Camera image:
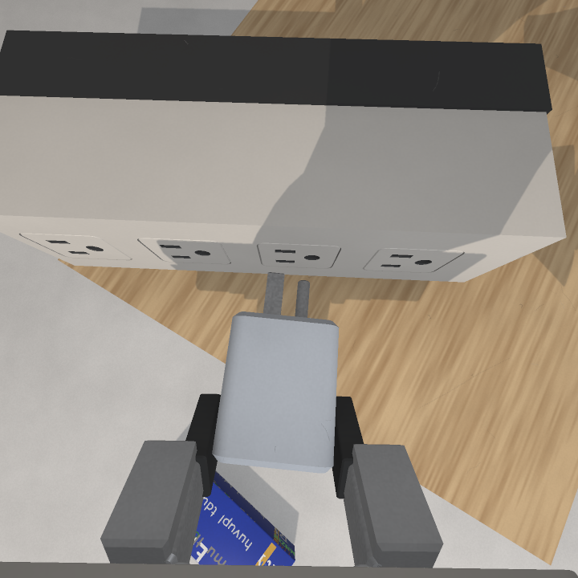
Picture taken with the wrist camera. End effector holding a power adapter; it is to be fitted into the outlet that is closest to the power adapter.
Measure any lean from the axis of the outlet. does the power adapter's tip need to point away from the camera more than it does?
no

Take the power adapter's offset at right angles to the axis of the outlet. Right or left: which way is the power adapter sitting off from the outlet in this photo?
left

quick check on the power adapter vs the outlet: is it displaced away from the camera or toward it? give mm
toward the camera, 2.5 mm

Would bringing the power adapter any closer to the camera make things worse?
Yes

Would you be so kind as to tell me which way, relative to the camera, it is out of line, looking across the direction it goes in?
Toward the camera

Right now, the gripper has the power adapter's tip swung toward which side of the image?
Right
